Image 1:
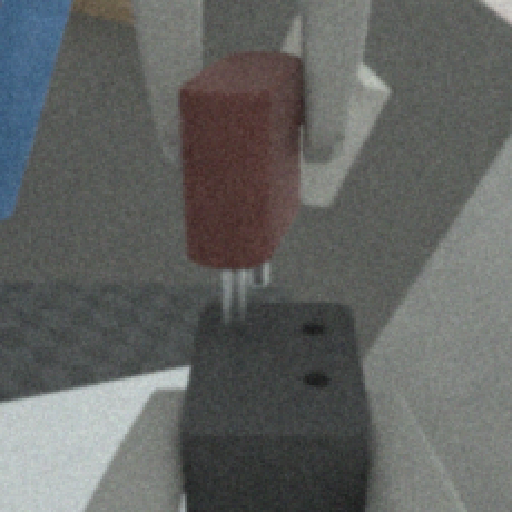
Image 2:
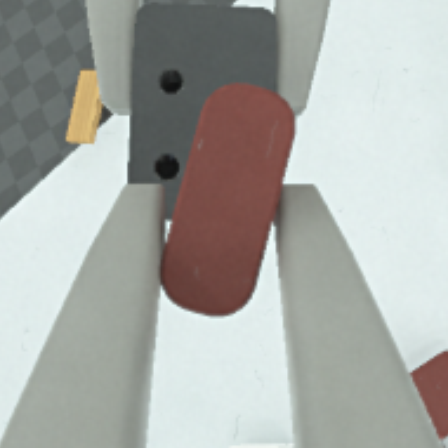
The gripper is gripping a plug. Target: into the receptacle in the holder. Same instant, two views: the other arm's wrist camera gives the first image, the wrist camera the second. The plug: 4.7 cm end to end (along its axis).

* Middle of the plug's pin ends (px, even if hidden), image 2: (226, 208)
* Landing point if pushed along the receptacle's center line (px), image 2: (226, 208)
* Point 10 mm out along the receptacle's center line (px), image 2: (166, 117)
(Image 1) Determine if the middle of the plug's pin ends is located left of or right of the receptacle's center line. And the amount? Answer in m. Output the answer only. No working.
Left, 0.0133 m
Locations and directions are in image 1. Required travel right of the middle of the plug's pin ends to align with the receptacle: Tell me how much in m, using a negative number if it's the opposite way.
0.0133
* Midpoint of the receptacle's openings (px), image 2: (169, 124)
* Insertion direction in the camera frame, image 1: [0.00, 0.88, 0.48]
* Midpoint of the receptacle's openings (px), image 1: (314, 352)
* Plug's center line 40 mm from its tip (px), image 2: (228, 200)
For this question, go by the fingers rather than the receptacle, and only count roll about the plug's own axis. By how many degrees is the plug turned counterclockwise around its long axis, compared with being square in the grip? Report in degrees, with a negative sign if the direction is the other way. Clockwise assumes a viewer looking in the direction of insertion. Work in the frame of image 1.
-15
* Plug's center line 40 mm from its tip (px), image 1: (245, 108)
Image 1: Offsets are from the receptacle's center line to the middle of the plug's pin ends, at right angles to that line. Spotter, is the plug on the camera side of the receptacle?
No
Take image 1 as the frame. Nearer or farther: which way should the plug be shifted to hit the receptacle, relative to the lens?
Nearer
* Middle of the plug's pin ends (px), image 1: (247, 302)
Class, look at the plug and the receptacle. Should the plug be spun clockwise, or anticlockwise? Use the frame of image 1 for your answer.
anticlockwise
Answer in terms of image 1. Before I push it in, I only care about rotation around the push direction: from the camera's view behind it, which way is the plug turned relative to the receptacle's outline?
Clockwise
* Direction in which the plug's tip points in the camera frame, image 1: [0.00, 0.88, 0.48]
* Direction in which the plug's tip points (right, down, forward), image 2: [-0.01, 0.12, 0.99]
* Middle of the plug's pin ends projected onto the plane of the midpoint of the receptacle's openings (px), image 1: (247, 308)
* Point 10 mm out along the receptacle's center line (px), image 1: (315, 304)
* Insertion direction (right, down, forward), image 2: [-0.01, 0.12, 0.99]
